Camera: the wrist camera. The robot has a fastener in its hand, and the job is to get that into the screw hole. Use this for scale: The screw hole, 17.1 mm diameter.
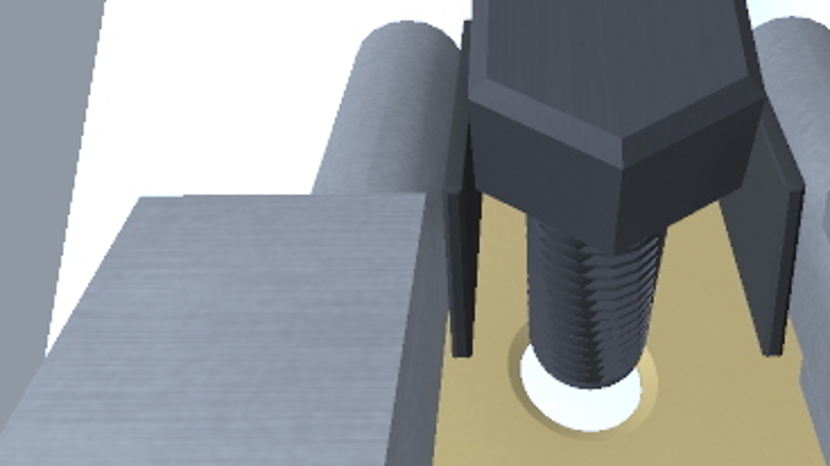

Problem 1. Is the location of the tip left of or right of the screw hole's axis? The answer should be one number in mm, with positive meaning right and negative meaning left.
-1
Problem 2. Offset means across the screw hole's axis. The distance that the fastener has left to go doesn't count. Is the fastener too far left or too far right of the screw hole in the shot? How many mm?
Left, 1 mm
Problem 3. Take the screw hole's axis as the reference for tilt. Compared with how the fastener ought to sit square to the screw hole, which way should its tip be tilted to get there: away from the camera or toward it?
Toward it
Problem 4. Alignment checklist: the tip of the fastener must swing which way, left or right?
left
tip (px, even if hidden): (587, 334)
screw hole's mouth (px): (583, 370)
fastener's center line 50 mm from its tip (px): (605, 106)
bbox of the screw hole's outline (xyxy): [522, 318, 643, 426]
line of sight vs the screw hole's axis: 36.6°
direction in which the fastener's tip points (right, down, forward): [0.02, 0.67, 0.74]
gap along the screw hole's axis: 8 mm
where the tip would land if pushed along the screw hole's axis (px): (576, 369)
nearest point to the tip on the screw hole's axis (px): (593, 335)
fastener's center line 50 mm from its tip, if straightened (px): (677, 39)
